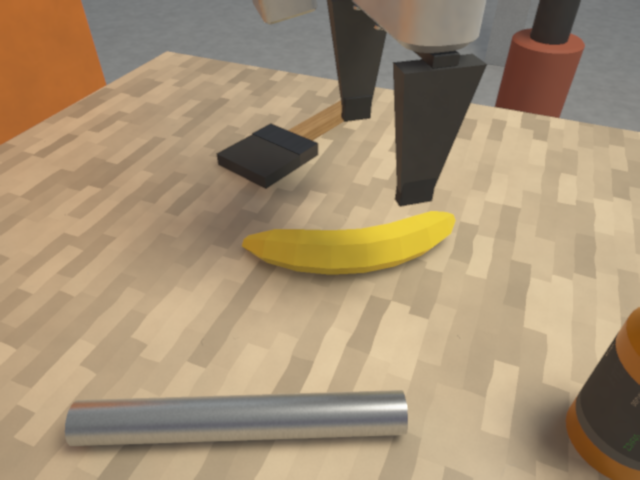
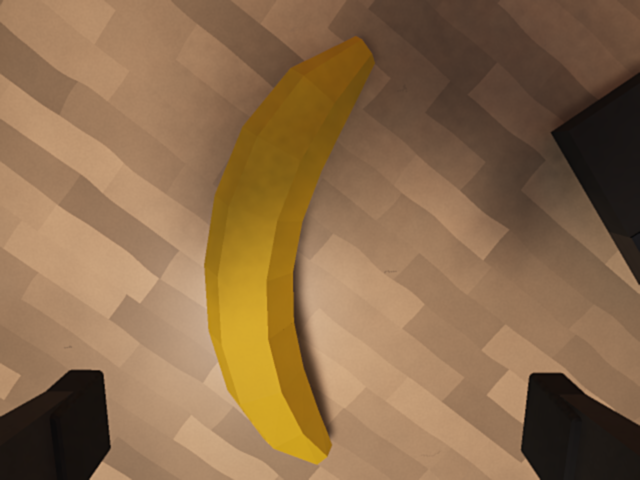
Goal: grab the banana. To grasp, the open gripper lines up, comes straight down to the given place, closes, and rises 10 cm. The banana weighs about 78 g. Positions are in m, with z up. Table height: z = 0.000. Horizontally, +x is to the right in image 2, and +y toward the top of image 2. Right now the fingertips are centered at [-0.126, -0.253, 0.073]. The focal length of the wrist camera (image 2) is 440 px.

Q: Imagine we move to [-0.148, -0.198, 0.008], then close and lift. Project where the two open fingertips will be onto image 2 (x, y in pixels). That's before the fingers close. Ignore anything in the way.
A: [116, 158] and [390, 161]

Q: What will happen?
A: It's held firmly, and lifts cleanly.

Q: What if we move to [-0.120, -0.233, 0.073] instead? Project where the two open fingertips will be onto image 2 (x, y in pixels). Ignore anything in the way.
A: [128, 326] and [561, 329]

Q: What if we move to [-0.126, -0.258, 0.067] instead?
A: [122, 413] and [510, 415]
